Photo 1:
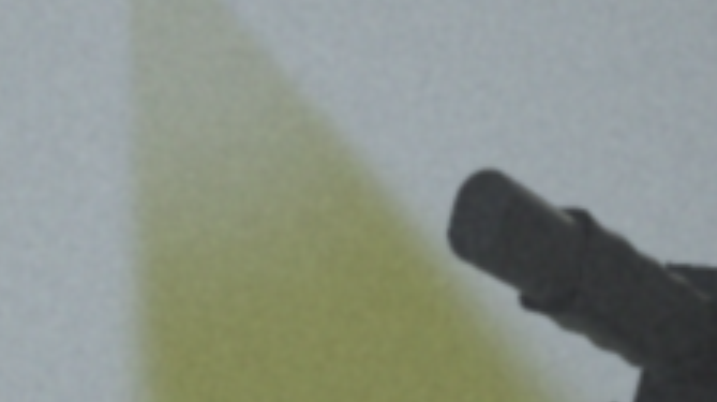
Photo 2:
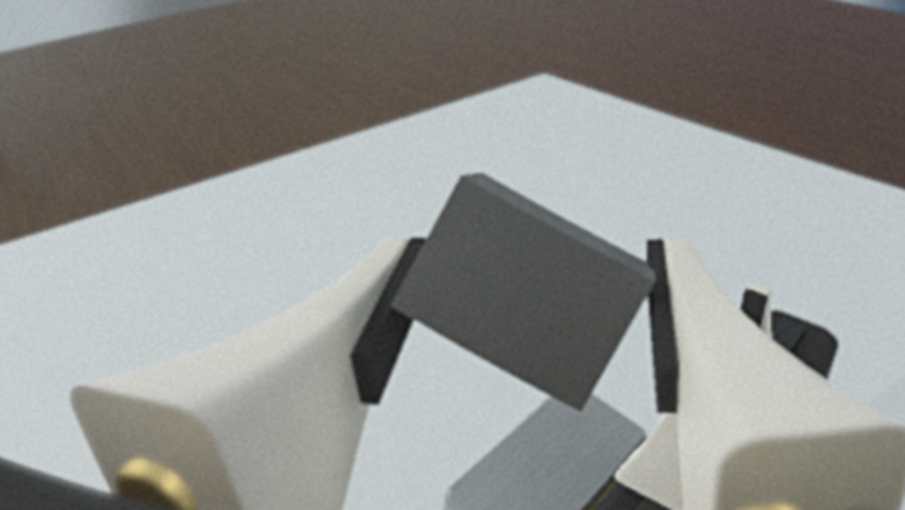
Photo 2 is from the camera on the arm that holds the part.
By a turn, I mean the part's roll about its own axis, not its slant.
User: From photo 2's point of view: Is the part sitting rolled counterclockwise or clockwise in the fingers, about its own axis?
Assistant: clockwise

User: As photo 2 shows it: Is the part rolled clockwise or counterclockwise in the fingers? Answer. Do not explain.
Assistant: clockwise

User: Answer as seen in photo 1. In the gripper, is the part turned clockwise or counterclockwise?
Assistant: counterclockwise
